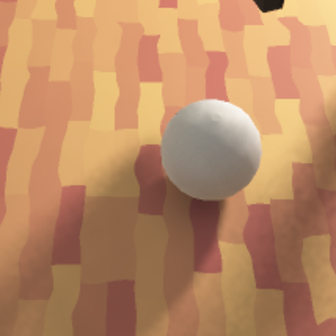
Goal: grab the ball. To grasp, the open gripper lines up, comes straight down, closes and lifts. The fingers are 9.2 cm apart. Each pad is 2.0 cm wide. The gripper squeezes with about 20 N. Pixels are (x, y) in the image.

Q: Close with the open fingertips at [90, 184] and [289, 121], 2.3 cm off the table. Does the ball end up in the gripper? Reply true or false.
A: true
